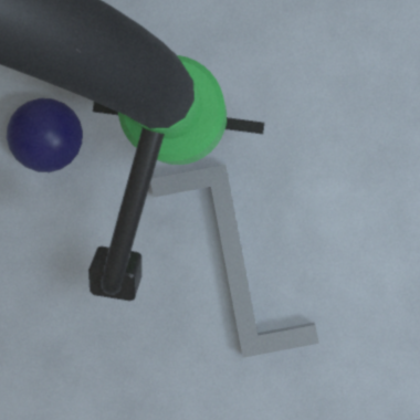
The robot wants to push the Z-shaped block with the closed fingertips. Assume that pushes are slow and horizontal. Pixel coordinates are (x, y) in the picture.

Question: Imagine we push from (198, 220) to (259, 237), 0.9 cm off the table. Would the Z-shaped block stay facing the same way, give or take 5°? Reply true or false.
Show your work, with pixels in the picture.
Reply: In the picture, it goes mostly right.
The center of mass is at (234, 260).
The push's line passes above the center of mass.
Pushing right, above the center of mass, turns it clockwise.
Answer: false
